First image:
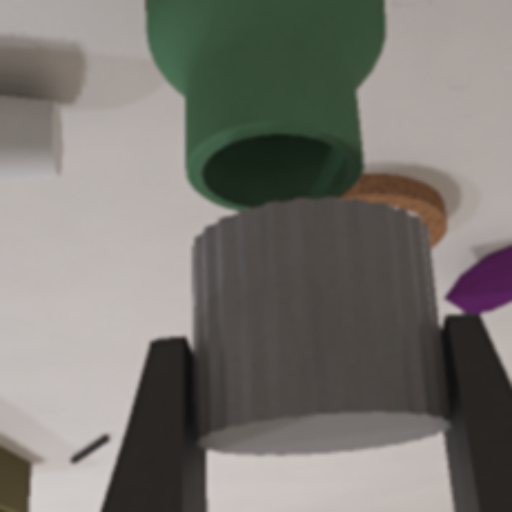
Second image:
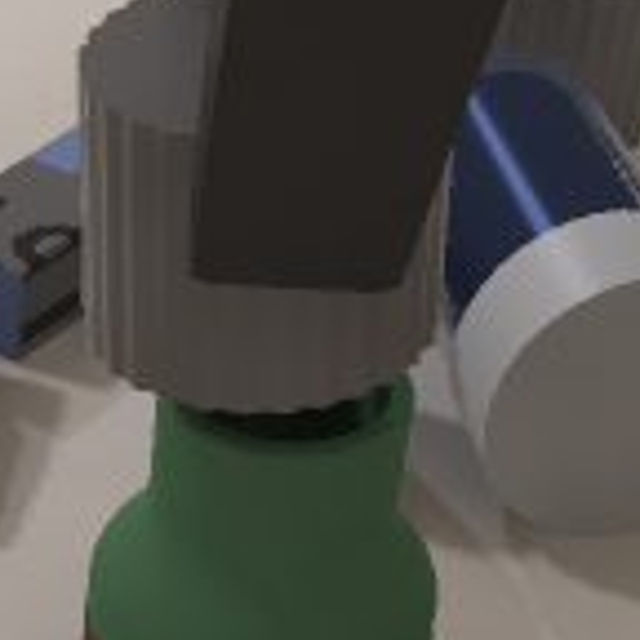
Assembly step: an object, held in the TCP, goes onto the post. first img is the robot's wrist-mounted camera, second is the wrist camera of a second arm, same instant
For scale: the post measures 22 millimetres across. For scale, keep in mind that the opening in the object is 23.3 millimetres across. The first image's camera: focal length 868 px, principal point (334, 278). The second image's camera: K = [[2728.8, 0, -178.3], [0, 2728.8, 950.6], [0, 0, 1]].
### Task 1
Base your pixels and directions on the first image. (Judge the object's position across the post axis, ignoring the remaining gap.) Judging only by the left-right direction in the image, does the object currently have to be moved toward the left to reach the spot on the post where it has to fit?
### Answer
Yes
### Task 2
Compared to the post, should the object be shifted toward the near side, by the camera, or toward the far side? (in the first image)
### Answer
Toward the near side, 3.4 mm.
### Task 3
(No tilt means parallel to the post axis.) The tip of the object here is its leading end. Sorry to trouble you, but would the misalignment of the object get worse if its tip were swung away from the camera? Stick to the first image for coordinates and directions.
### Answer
No
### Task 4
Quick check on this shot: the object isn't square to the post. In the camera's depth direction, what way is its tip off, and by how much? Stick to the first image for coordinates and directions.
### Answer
Toward the camera, 4°
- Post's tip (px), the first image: (275, 174)
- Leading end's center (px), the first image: (311, 246)
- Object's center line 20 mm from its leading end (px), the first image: (322, 408)
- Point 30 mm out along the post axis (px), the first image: (290, 413)
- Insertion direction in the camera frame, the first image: [-0.08, -0.91, 0.40]
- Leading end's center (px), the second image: (260, 317)
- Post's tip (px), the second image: (286, 382)
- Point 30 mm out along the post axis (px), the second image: (327, 51)
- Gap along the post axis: 8.5 mm
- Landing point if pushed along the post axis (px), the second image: (250, 406)
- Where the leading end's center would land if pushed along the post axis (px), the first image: (306, 186)
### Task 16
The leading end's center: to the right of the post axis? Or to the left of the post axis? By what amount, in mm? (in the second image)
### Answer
Left, 2.8 mm
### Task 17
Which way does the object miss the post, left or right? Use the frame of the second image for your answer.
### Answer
left
